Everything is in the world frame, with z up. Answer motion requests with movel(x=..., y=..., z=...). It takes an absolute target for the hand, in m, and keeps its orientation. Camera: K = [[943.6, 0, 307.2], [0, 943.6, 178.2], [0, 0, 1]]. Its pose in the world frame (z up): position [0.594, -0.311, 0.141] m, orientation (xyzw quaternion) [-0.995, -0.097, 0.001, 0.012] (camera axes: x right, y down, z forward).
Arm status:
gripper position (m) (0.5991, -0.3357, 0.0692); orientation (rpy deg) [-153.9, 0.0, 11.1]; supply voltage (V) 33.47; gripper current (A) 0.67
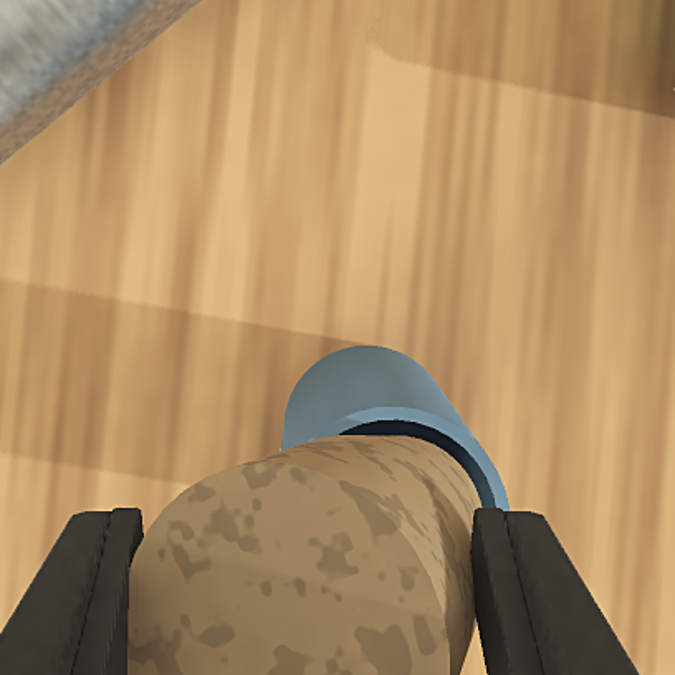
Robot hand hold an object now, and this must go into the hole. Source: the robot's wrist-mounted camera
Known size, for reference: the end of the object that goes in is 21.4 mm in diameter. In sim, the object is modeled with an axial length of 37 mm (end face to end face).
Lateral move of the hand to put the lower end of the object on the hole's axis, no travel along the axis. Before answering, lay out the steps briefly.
Now at (0.5991, -0.3357, 0.0692)
Move by (-0.0005, -0.0018, 0.0000)
x: 0.5991 - 0.0005 = 0.5986
y: -0.3357 - 0.0018 = -0.3375
z: 0.0692 + 0.0000 = 0.0692
Answer: movel(x=0.5986, y=-0.3375, z=0.0692)

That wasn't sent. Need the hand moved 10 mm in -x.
movel(x=0.5891, y=-0.3357, z=0.0692)

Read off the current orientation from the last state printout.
[-153.9, 0.0, 11.1]
